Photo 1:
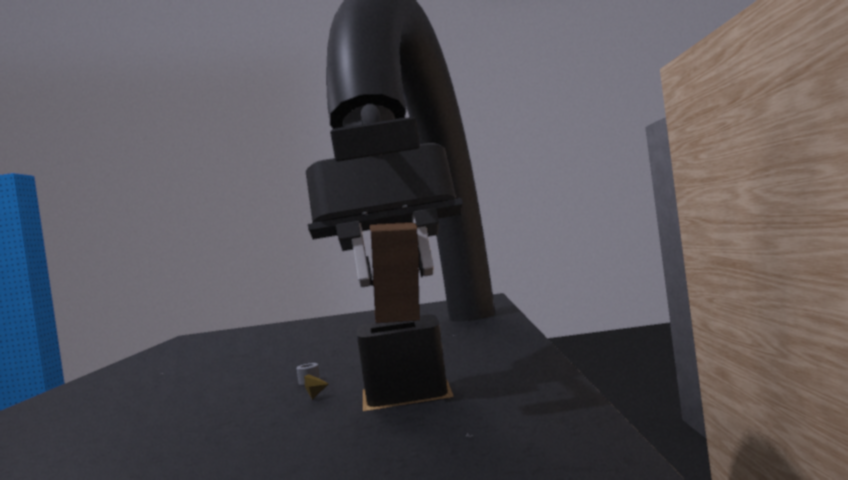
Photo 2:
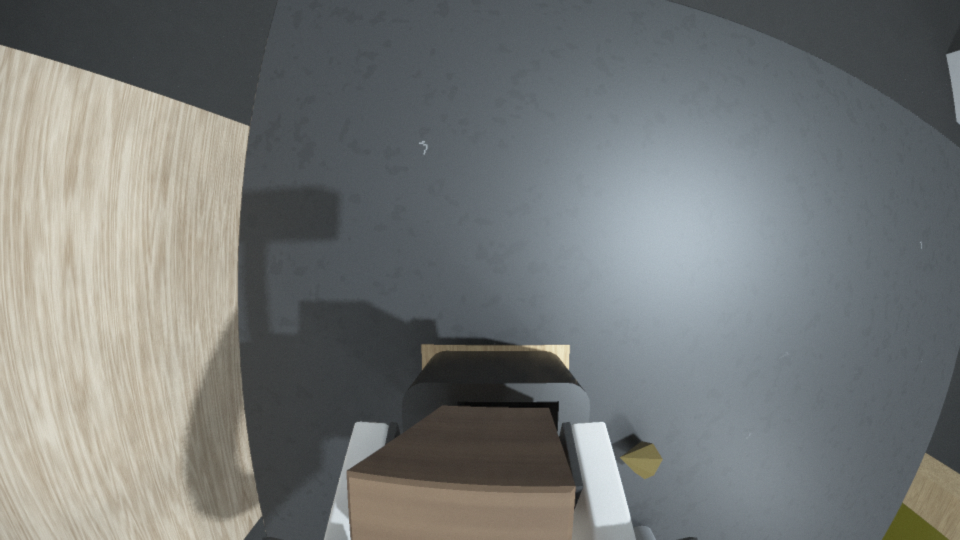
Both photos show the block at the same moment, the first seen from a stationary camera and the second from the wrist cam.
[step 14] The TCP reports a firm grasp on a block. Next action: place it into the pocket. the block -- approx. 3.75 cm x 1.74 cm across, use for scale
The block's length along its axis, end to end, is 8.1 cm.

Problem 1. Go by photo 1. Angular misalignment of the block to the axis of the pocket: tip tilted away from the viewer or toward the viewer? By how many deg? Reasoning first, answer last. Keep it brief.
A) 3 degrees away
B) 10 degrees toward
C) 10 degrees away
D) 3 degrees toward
If it were straight, the block would be seen about 75° from end-on
It's seen about 65° from end-on
Its back end leans 75 - 65 = 10° toward the viewer, so its tip points away from the viewer
So: C
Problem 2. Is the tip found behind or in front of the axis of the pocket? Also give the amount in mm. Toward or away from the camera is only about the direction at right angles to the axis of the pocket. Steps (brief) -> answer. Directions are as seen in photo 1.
Photo 1: tip at (397, 318), pocket at (393, 327)
Photo 2: tip at (494, 430), pocket at (506, 424)
Let g be the gap along the axis, d the offset away from photo 1's camera, and s the offset to the right in photo 1
s ≈ 4.5 mm
In photo 1 it looks 7.4 mm out along the axis: 0.96 g + 0.27 d = 7.4
In photo 2 it looks 1.8 mm out along the axis: 0.37 g + 0.92 d - 0.1 s = 1.8
Solving: g = 7.9 mm, d = -0.7 mm
So: In front, 0.7 mm
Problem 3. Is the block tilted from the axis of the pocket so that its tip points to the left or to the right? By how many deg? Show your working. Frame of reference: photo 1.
Tip at (397, 318)
50 mm back along its center line: (394, 262)
If it were straight, that would be at (389, 260)
The difference has a component of 5.0 px to the right
At about 1.2 px/mm, that's 5.0 / 1.2 = 4.2 mm
Its back end leans asin(4.2 / 50) = 5° that way, so its tip points to the left
So: Left, 5 degrees
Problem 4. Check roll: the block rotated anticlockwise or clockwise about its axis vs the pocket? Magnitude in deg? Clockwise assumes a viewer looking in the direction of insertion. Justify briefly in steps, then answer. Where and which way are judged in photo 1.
Across its tip, its midline runs from (376, 319) to (418, 316)
Matched to the pocket, that would run from (376, 319) to (418, 316)
So it's rolled about 0°
So: 0 degrees
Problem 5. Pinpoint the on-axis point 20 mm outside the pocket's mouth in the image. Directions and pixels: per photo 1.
(390, 304)
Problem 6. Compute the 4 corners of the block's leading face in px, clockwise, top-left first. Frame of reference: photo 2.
(444, 407), (546, 409), (545, 452), (444, 449)
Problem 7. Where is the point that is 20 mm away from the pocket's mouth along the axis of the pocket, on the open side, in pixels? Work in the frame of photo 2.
(508, 446)
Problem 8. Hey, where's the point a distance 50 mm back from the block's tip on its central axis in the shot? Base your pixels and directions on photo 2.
(477, 475)
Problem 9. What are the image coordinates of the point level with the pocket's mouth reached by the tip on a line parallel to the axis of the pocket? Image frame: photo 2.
(494, 423)
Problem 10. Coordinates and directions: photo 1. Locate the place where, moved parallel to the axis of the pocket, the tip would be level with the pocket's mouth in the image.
(398, 327)
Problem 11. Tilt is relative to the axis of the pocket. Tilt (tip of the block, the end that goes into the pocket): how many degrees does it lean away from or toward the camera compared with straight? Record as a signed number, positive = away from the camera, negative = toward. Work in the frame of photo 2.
10°
